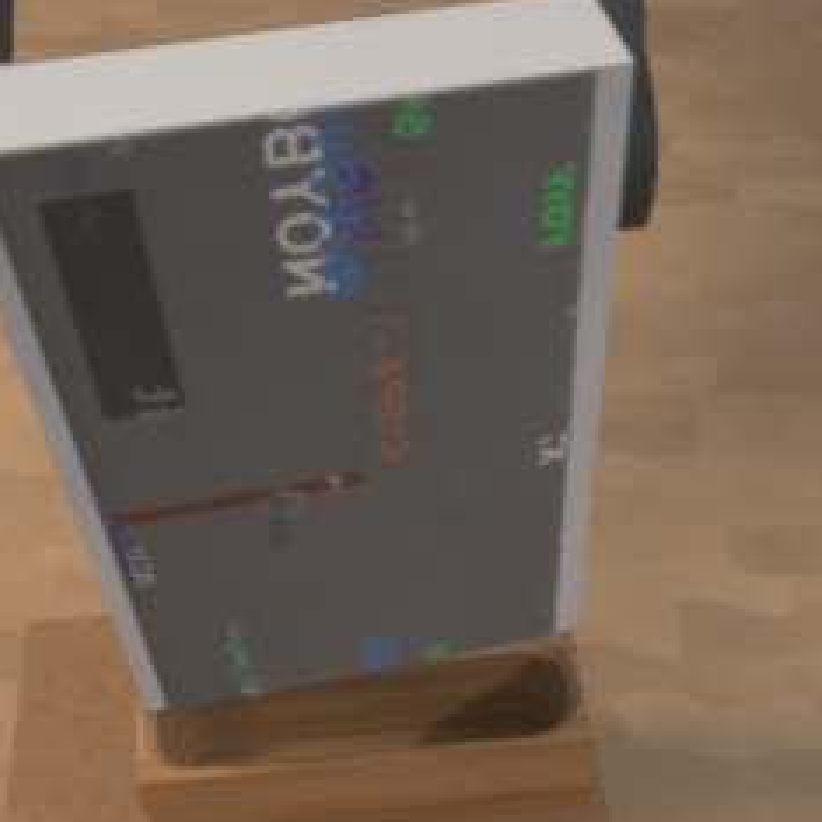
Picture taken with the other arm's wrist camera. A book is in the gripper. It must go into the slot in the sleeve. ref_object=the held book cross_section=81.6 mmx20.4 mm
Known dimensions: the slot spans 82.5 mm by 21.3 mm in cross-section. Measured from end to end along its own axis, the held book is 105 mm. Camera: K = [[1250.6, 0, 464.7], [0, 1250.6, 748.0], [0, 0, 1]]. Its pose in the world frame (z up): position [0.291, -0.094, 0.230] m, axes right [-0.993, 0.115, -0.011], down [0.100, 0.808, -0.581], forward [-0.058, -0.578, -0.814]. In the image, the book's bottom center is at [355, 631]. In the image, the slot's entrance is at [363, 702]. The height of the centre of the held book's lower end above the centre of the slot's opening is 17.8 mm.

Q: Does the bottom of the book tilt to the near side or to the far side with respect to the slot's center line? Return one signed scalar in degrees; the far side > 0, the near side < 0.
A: +1
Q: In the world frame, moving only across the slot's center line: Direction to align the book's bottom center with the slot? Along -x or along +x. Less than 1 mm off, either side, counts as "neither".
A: neither
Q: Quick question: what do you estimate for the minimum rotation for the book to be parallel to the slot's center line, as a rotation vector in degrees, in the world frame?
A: [1, 0, 0]
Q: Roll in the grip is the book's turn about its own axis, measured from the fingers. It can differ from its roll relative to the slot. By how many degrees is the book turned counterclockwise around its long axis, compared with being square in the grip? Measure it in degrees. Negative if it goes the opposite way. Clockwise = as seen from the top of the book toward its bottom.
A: +7
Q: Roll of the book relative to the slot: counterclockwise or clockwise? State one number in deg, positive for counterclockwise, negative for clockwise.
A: +7
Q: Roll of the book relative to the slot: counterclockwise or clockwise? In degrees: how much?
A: 7° counterclockwise
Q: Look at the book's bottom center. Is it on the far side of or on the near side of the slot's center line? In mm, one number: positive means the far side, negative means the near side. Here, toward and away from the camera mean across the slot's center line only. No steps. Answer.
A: +3
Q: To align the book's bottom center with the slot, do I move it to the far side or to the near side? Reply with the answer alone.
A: Near side
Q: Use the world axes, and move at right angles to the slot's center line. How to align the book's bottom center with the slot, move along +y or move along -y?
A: +y
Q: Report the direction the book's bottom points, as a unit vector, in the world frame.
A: [0.00, -0.03, -1.00]
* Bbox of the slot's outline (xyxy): [154, 646, 570, 762]
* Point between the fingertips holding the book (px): [305, 234]
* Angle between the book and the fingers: 73°
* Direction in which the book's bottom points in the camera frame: [0.01, 0.56, 0.83]
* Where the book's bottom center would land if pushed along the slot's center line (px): [362, 689]
